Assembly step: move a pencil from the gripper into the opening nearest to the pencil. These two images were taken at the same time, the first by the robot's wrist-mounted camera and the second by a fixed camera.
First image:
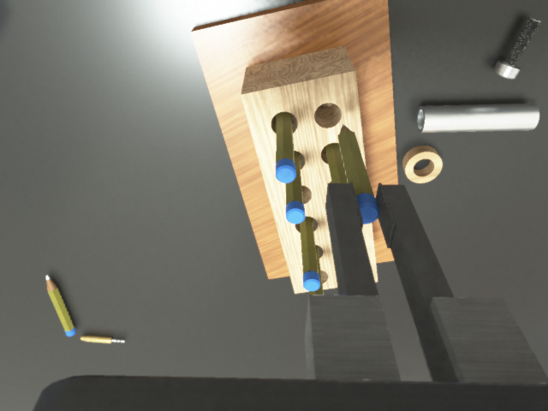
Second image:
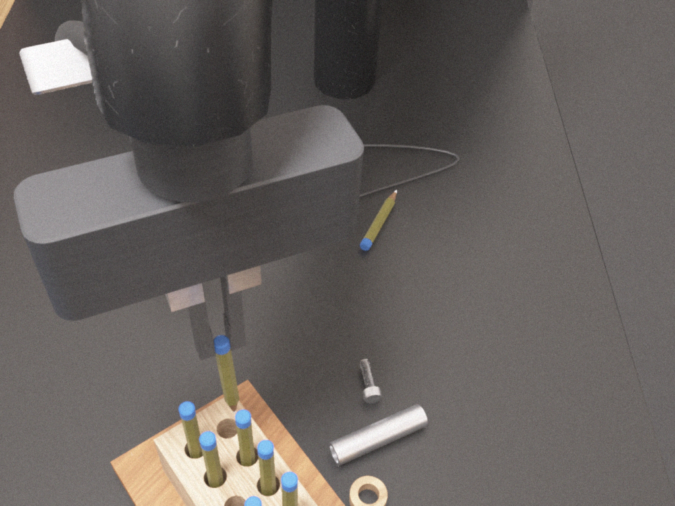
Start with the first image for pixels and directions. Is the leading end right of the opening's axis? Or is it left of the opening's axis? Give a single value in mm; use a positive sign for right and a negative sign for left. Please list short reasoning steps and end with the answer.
Leading end at (343, 124), opening at (327, 115)
Gap along the axis ≈ 15.2 mm
Pushed straight in, it lands at (339, 113)
Its miss has a component of 12.1 px right
Scale that way ≈ 1.77 px/mm
Offset = 12.1 / 1.77 = 6.8 mm
=> +6.8
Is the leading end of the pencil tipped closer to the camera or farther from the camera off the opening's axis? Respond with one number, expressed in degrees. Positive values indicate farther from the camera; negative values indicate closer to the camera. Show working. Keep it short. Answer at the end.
Leading end at (343, 124)
50 mm back along its center line: (354, 169)
If it were straight, that would be at (356, 172)
The difference has a component of 3.9 px closer to the camera
At about 1.88 px/mm, that's 3.9 / 1.88 = 2.1 mm
Its tail end leans asin(2.1 / 50) = 2° that way, so its leading end points farther from the camera
=> +2
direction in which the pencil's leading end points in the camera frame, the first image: [0.03, -0.55, 0.83]
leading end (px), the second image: (234, 412)
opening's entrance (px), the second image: (227, 428)
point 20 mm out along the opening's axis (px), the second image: (225, 414)
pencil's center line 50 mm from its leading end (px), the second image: (227, 373)
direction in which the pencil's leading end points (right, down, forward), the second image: [0.00, 0.66, 0.75]
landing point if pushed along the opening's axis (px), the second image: (236, 423)
